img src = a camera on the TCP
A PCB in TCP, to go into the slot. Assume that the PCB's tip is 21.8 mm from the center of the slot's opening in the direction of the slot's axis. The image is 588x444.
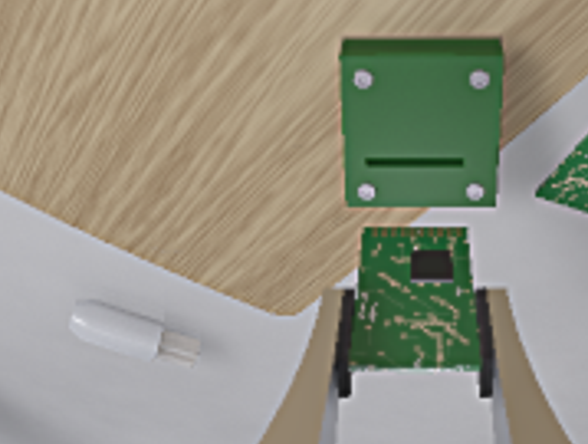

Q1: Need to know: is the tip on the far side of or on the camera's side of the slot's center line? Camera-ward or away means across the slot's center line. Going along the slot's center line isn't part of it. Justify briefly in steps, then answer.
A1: Tip at [415, 228], slot at [415, 163]
Gap along the axis ≈ 21.8 mm
Pushed straight in, it lands at [415, 177]
Its miss has a component of 14.2 px away from the camera
Scale that way ≈ 3.54 px/mm
Offset = 14.2 / 3.54 = 4.0 mm
=> Far side
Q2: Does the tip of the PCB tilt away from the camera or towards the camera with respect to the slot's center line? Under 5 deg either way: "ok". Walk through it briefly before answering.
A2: If it were straight, the PCB would be seen about 35° from end-on
It's seen about 35° from end-on
Its rear end leans 35 - 35 = 0°
=> ok
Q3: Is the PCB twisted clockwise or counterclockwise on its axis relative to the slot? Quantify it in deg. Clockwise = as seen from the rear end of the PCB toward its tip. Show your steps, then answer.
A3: Across its tip, its midline runs from [363, 228] to [467, 228]
Matched to the slot, that would run from [363, 228] to [467, 228]
So it's rolled about 0°
=> 0 deg
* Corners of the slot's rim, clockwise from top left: [366, 159], [463, 159], [462, 166], [367, 166]
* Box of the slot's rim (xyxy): [366, 159, 463, 166]
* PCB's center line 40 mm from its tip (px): [415, 356]
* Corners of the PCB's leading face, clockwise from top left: [363, 225], [467, 225], [466, 231], [363, 231]
